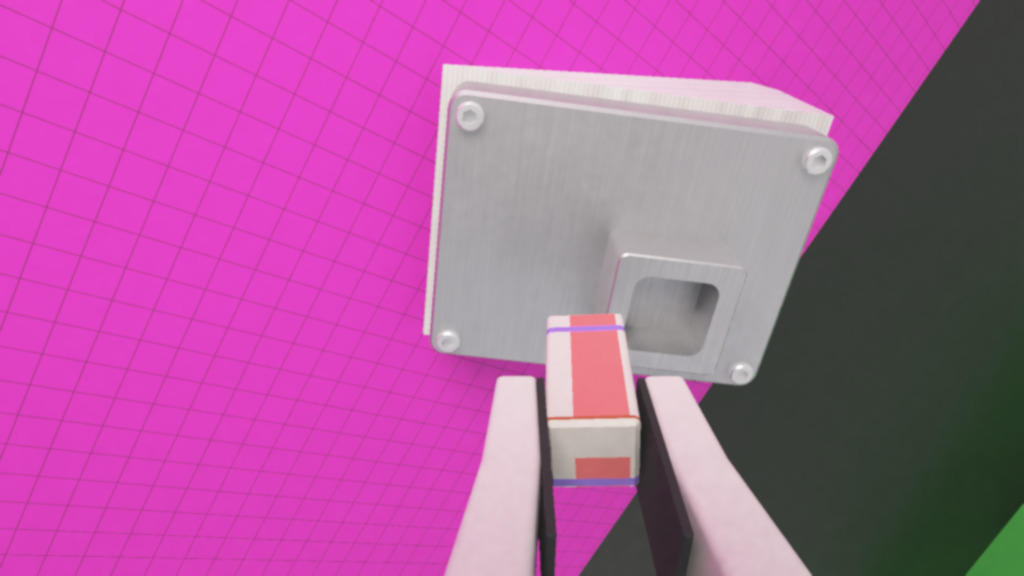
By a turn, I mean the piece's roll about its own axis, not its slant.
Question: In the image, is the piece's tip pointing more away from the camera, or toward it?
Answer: Away
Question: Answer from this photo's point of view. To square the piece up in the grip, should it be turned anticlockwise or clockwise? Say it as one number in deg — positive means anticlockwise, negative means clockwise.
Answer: -5
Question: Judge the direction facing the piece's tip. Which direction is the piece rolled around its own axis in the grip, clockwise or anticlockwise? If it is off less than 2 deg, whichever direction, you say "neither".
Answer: Clockwise
